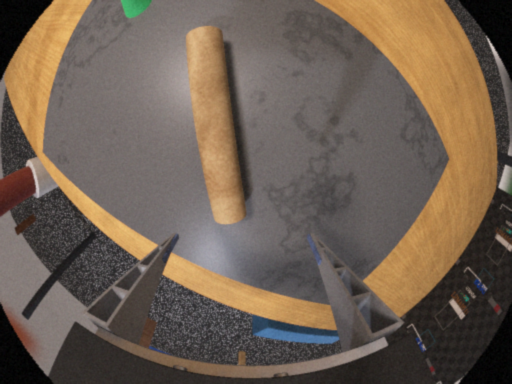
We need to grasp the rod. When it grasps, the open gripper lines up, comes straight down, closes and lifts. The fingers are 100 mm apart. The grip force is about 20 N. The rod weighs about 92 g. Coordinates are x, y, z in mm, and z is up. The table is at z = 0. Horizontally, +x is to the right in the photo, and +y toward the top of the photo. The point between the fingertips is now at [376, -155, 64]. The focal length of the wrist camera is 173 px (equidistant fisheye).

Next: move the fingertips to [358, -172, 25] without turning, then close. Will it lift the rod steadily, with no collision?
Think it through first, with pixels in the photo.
Open fingertips: [179, 225] and [276, 227]
Their height above the table: 25 mm
Way in: clear.
Between the pads: nothing. They close 5 mm to the side of it.
Answer: No.

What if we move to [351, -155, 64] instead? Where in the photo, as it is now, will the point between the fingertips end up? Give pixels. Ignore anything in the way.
[208, 237]

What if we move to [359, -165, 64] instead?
[220, 247]

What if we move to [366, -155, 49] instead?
[230, 226]

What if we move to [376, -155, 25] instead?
[243, 212]

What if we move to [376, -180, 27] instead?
[244, 235]

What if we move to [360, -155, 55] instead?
[222, 230]

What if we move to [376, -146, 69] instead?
[240, 231]
